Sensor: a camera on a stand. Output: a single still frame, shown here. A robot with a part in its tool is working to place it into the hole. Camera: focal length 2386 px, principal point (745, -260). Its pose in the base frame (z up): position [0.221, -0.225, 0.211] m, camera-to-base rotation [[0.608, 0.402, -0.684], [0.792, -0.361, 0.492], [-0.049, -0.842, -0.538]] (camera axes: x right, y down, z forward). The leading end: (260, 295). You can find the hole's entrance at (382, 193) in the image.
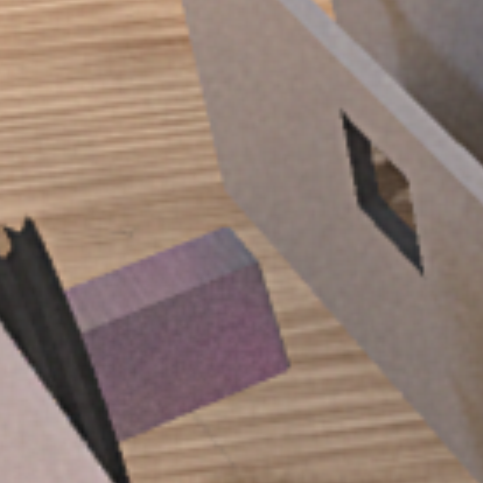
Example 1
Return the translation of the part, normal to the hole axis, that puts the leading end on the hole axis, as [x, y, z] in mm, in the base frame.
[0.0, 0.0, 5.0]
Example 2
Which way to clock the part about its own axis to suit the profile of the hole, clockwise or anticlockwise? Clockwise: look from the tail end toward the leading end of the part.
Clockwise
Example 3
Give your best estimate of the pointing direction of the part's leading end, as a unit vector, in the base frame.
[0.14, 0.99, 0.00]
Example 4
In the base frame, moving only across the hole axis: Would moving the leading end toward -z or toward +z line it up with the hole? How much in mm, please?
+z, 5.0 mm
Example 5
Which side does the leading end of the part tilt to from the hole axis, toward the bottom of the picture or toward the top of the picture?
Down
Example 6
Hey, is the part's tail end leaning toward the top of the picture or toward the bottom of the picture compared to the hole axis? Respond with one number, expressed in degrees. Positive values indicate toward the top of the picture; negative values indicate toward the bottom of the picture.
6
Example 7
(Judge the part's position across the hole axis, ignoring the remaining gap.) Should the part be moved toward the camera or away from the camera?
toward the camera
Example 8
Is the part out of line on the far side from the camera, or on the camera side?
On the far side from the camera, 3.6 mm.
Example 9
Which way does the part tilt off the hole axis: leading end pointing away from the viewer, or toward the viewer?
Toward
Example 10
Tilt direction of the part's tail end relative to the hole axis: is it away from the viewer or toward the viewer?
Away
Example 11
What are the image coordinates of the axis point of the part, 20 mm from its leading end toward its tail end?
(72, 372)
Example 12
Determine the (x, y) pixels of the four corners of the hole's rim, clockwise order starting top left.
(340, 108), (407, 178), (424, 278), (358, 206)
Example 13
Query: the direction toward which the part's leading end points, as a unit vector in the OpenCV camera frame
[0.87, -0.30, 0.39]
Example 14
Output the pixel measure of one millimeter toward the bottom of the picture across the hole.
9.4
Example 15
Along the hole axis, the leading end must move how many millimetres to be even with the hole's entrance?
15.4 mm
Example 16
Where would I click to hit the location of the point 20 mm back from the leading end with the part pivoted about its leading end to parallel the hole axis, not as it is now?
(82, 390)
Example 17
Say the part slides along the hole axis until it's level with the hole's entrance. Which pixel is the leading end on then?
(388, 227)
